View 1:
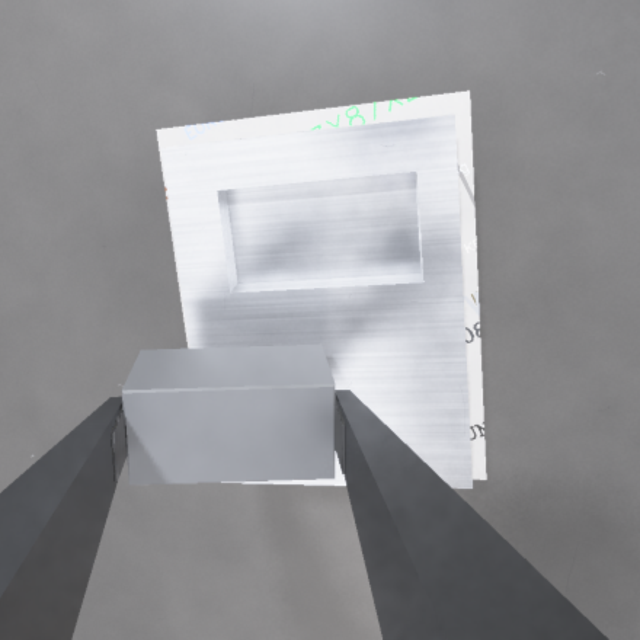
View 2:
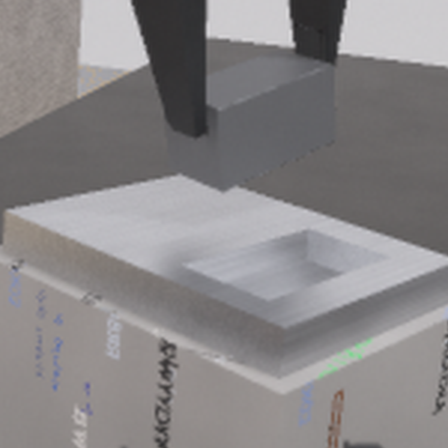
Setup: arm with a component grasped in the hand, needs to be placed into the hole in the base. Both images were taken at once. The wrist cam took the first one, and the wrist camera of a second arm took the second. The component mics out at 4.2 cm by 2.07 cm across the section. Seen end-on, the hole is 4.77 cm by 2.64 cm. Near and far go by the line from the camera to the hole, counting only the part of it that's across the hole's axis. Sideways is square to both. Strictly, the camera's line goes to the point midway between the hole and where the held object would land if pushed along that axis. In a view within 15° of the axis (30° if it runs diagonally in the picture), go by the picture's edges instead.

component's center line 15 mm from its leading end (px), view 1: (231, 418)
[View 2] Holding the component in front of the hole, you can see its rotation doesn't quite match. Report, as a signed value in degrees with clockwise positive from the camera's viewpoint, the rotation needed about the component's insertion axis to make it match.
-5 degrees
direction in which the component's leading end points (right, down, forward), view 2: [0.05, 0.91, 0.42]
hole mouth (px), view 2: (290, 261)
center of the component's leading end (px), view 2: (254, 156)
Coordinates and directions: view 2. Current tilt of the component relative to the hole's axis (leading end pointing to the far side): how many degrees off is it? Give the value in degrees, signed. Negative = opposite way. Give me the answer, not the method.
+10
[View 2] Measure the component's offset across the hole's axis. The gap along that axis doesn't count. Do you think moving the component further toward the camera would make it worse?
No
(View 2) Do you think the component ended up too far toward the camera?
No
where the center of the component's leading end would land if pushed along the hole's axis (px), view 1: (246, 361)
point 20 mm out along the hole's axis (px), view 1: (308, 254)
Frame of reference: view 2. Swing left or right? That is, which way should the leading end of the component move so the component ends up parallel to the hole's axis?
left
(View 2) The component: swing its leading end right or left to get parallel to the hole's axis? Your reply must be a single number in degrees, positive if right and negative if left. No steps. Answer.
-8
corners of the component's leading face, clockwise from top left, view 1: (143, 351), (319, 345), (320, 423), (148, 429)
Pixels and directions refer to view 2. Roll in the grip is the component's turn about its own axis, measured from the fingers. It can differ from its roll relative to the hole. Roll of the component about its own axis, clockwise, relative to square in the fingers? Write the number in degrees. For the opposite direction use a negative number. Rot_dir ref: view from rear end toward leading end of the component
0
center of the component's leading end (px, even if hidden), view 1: (232, 387)
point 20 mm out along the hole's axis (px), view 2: (299, 180)
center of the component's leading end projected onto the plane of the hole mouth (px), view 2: (249, 211)
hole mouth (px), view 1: (318, 235)
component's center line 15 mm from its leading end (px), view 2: (251, 104)
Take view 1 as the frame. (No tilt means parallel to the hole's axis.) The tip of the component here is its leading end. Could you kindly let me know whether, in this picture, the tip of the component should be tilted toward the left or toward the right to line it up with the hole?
The tip should be tilted toward the right.
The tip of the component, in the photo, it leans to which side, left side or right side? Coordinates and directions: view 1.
left
